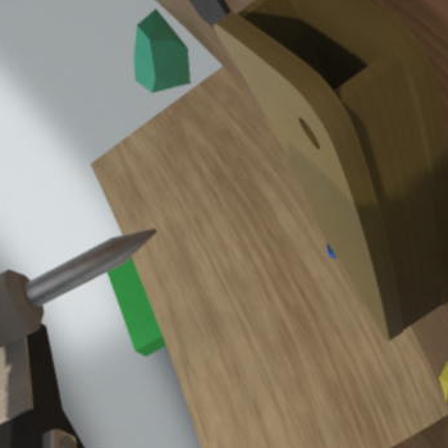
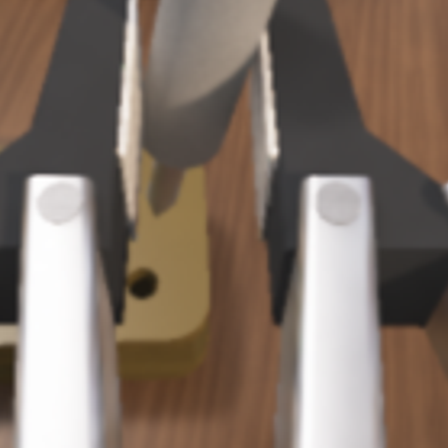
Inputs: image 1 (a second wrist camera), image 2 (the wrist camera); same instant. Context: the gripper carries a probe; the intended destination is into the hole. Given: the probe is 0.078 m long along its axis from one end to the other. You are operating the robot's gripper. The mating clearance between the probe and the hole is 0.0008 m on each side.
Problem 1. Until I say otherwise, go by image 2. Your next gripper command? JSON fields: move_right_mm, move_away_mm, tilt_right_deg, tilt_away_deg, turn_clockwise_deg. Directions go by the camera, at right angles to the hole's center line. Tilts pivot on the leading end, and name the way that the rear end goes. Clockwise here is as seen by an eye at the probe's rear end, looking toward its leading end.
{"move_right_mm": -3.9, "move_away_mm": 3.5, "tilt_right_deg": -9, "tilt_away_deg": 4, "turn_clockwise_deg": 0}
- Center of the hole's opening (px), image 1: (309, 133)
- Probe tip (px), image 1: (156, 230)
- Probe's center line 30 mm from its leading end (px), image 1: (17, 302)
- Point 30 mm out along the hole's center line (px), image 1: (180, 221)
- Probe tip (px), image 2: (156, 216)
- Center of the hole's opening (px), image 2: (142, 283)
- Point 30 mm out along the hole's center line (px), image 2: (133, 212)
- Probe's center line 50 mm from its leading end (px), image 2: (205, 39)
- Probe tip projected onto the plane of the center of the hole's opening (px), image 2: (162, 297)
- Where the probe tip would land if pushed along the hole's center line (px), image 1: (310, 125)
